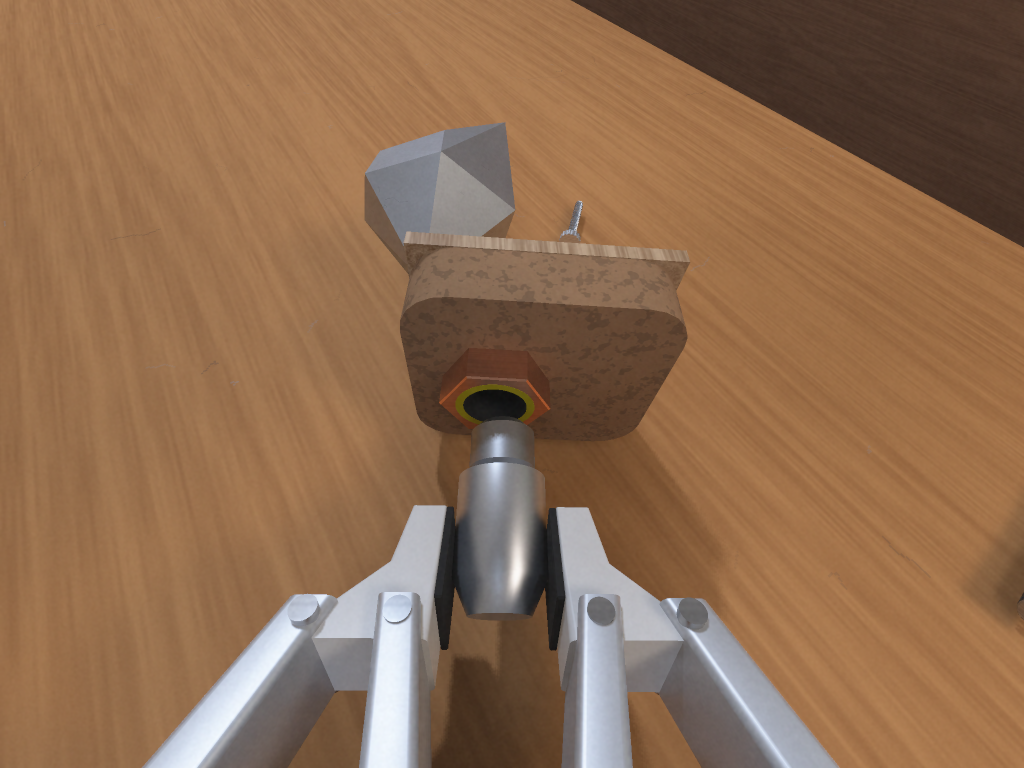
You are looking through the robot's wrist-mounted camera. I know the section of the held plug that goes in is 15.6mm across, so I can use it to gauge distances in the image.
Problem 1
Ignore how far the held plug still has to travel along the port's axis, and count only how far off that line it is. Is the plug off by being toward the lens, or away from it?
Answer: Away from the lens, 3.7 mm.
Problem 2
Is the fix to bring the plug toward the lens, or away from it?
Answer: Toward the lens, 3.7 mm.
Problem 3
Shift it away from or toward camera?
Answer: Toward
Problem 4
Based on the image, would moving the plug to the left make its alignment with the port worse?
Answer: No
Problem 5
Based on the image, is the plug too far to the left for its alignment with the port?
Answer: No
